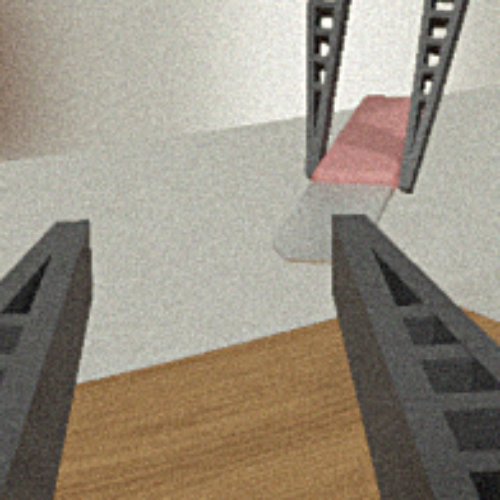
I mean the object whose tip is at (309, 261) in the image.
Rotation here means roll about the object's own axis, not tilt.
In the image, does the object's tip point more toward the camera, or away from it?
toward
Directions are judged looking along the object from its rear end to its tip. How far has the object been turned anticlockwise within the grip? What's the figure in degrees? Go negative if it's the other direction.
-4
